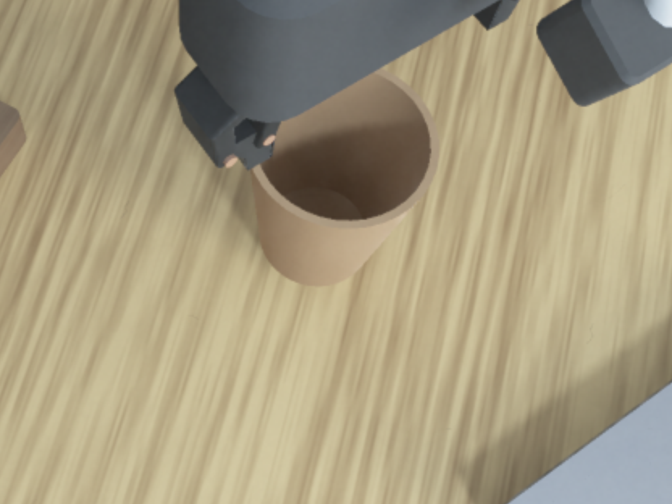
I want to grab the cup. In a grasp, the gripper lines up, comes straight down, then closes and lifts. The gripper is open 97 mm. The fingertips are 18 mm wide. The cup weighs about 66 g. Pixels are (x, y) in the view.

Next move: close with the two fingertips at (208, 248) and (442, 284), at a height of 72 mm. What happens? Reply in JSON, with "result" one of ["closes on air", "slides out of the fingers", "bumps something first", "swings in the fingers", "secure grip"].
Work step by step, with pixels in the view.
Way in: clear.
The fingers overlap it by 18 mm from their tips.
They meet a corner or a slope.
That's too steep for friction to hold.
Answer: {"result": "slides out of the fingers"}
